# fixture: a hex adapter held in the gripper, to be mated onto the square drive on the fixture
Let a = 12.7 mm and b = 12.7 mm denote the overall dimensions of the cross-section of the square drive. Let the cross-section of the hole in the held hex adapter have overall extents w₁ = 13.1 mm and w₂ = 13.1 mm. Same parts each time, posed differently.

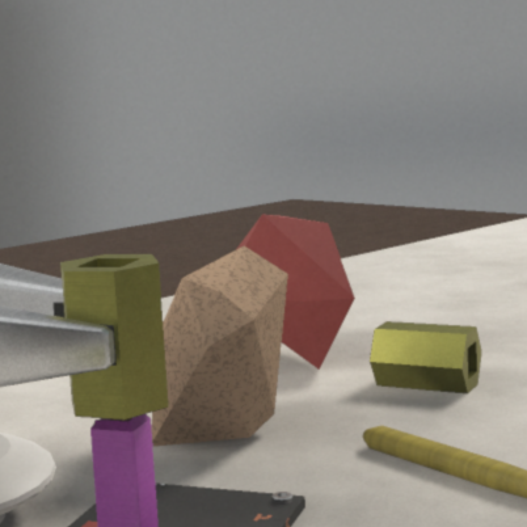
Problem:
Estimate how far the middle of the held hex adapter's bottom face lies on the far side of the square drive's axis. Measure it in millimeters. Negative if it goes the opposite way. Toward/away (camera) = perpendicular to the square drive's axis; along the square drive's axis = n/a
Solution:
0
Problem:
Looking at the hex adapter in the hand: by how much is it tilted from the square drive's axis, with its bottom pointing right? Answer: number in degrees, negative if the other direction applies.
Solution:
0
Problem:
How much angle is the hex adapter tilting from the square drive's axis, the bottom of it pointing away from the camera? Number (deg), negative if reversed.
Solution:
0

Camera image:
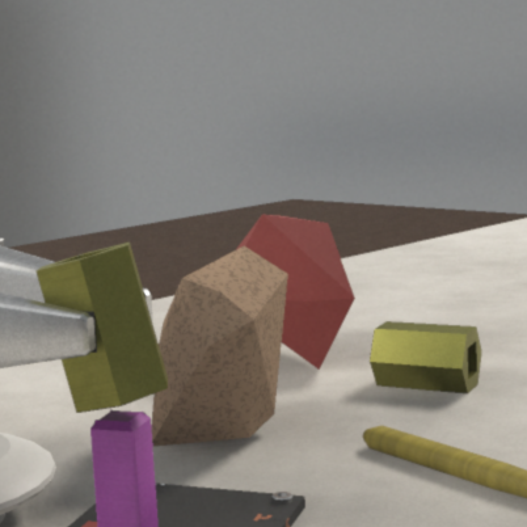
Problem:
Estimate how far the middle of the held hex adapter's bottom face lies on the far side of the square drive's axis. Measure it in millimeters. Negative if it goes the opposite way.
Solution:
-2
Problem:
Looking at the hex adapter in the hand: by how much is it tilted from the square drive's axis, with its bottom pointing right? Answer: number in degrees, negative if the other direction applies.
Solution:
12
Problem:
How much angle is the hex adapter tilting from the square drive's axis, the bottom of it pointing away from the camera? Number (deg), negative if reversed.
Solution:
-6

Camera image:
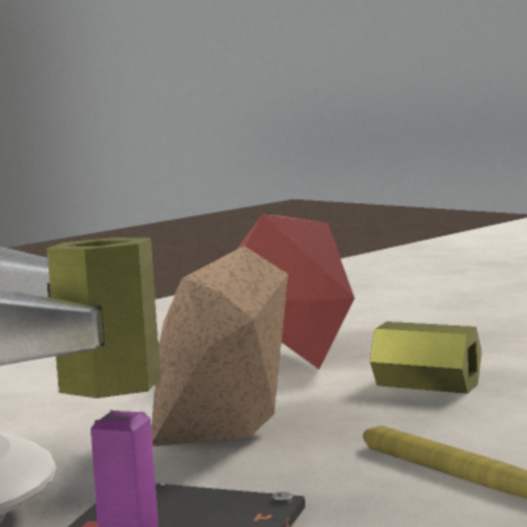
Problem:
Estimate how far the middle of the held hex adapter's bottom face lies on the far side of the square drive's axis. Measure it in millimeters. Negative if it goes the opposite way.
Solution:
1
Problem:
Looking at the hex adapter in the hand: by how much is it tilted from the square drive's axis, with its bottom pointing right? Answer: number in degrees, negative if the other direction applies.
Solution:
0
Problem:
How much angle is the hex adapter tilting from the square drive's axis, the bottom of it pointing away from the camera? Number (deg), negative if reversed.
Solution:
-3

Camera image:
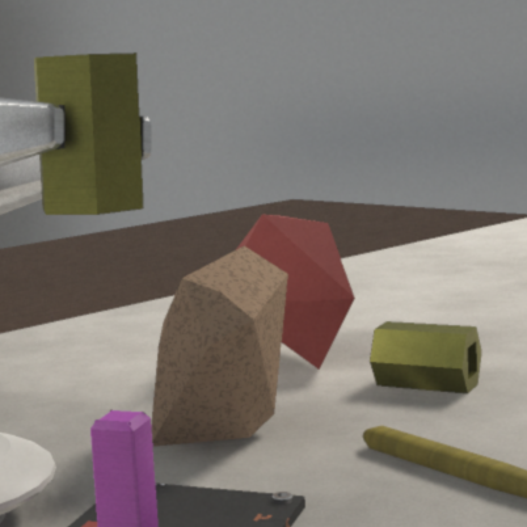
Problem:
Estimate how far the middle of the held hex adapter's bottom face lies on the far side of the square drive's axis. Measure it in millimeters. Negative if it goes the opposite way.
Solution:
-6
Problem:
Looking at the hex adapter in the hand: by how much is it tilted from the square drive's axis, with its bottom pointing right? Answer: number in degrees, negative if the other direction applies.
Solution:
-1
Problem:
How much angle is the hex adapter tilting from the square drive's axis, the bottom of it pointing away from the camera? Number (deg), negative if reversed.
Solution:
-1

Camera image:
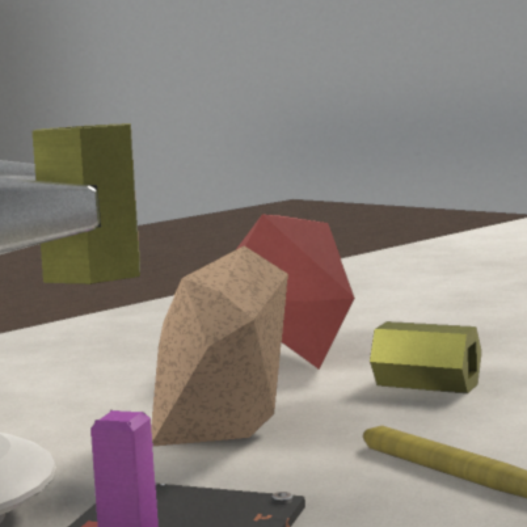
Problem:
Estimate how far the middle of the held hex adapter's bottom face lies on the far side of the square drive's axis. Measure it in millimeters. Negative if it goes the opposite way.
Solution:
-2
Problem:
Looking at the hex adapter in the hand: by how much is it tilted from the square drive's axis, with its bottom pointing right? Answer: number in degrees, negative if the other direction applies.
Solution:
0
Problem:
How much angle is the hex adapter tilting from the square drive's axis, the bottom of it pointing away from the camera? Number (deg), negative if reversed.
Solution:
-1
